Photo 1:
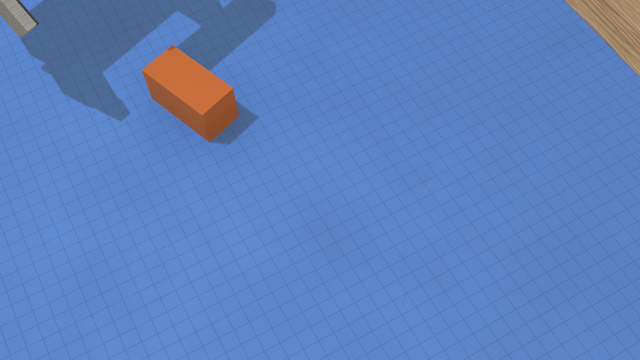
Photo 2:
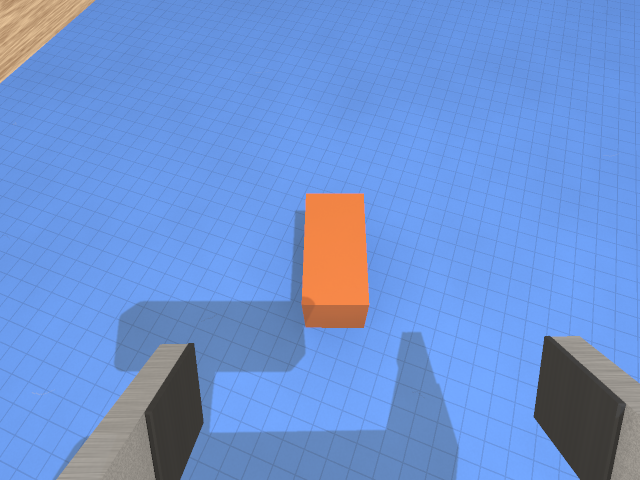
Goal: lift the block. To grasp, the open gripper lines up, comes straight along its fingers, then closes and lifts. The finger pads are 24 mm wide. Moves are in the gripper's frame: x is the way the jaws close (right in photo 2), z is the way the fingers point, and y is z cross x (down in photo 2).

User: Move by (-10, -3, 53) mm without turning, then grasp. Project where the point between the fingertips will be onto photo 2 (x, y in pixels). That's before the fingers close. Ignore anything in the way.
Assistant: (325, 289)

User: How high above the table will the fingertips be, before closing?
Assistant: 42 mm

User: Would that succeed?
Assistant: No.

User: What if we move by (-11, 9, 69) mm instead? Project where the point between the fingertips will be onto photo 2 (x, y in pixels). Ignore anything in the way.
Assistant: (324, 301)

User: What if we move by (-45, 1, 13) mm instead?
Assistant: (207, 358)
